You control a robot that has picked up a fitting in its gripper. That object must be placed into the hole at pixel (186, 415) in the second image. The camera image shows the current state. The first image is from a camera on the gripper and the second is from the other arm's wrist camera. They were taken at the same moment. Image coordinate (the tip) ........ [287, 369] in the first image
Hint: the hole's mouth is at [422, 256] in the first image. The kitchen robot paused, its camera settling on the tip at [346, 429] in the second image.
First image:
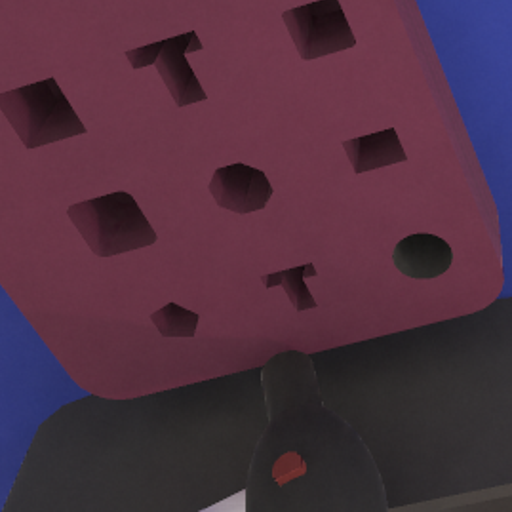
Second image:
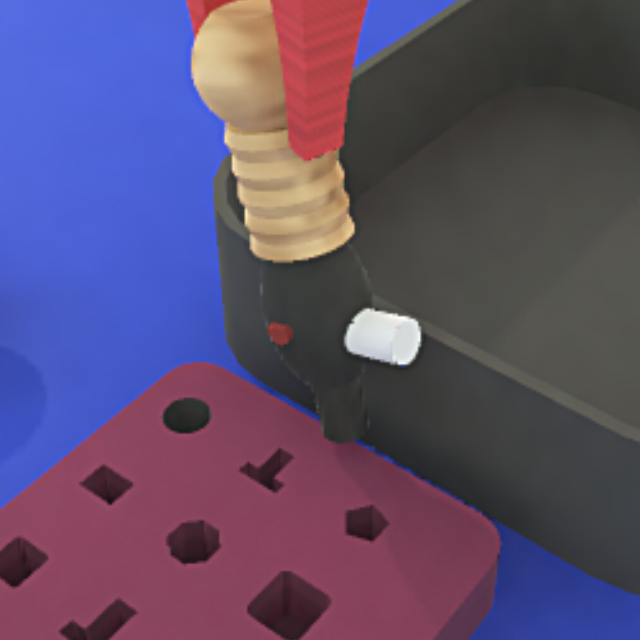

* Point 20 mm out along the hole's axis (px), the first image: [420, 365]
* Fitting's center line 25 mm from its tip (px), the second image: [317, 303]
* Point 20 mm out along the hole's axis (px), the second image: [176, 332]
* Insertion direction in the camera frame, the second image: [0.01, 0.76, 0.65]
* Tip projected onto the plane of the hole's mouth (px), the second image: [346, 440]
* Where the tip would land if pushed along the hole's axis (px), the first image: [289, 356]
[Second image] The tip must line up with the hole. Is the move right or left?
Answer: Left
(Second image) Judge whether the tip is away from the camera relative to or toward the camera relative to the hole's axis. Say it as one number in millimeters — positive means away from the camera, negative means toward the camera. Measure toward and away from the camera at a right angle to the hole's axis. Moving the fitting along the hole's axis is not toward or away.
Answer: -8.5
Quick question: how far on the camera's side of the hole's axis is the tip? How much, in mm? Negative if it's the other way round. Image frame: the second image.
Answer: 8.5
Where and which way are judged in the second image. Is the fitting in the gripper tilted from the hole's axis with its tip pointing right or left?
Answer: Right
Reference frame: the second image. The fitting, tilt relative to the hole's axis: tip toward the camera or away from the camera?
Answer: Toward
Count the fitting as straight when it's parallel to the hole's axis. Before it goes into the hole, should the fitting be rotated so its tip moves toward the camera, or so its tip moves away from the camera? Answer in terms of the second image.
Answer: It should be rotated so its tip moves away from the camera.
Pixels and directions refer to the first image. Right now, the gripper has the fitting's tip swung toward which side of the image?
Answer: Left
